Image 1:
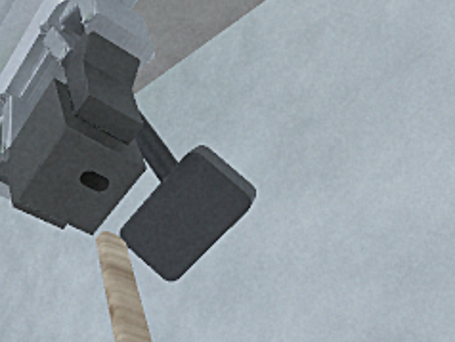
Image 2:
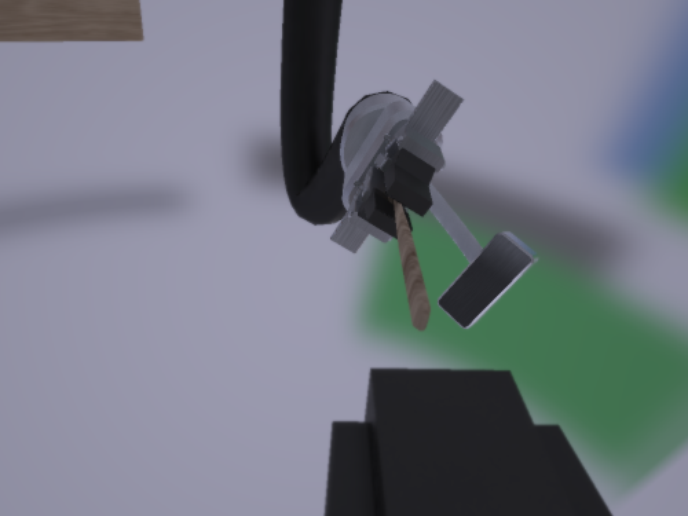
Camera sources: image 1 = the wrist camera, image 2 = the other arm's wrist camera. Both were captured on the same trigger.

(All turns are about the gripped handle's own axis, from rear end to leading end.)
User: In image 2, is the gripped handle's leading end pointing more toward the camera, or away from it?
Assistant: toward
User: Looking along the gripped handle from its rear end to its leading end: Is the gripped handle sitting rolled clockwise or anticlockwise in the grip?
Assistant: clockwise
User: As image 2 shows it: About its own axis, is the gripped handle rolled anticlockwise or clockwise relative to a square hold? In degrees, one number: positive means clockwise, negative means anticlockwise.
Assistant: -21
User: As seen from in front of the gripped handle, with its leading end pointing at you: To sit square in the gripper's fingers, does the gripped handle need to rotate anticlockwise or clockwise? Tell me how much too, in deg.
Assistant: 21° clockwise
